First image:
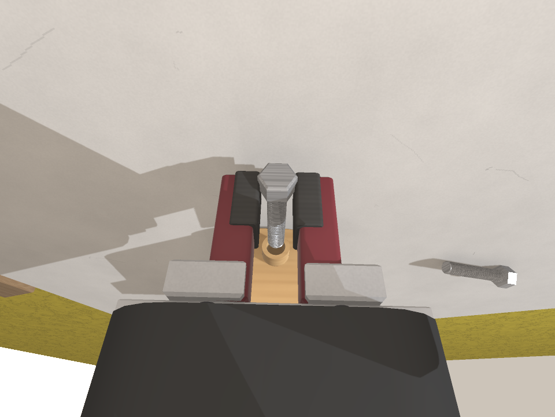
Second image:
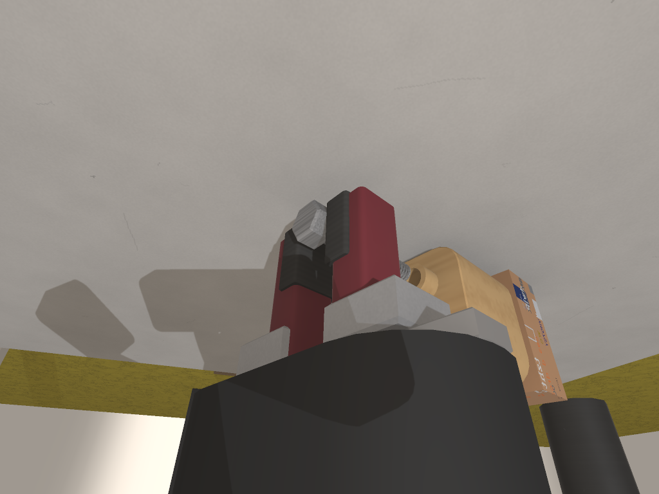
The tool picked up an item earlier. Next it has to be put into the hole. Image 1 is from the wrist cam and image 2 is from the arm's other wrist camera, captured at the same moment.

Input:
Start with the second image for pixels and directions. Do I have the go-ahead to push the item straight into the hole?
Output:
Yes. It's lined up and straight, so push it straight in.
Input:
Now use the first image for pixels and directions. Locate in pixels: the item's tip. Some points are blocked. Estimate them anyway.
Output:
(275, 241)
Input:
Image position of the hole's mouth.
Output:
(275, 246)
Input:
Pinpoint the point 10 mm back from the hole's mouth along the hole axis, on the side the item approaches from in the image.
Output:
(276, 236)
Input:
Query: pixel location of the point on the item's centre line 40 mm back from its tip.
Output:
(277, 190)
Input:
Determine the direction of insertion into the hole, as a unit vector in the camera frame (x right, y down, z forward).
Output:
[-0.01, 0.57, 0.82]
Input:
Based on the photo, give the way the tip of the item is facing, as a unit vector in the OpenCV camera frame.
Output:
[-0.01, 0.57, 0.82]
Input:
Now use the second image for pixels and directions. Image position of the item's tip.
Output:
(403, 274)
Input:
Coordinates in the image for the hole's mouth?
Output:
(411, 279)
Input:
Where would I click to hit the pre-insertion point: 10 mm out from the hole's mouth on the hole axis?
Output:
(394, 269)
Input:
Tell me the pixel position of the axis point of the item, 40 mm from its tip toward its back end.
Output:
(325, 230)
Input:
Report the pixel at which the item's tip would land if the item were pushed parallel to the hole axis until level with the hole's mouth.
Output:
(411, 278)
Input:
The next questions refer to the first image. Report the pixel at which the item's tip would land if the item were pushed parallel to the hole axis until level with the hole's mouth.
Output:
(275, 246)
